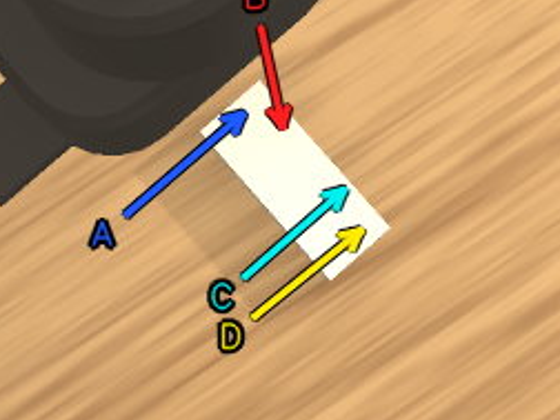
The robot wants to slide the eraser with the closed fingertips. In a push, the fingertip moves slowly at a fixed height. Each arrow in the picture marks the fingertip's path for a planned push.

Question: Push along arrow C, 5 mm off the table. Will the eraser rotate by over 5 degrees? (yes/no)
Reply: yes
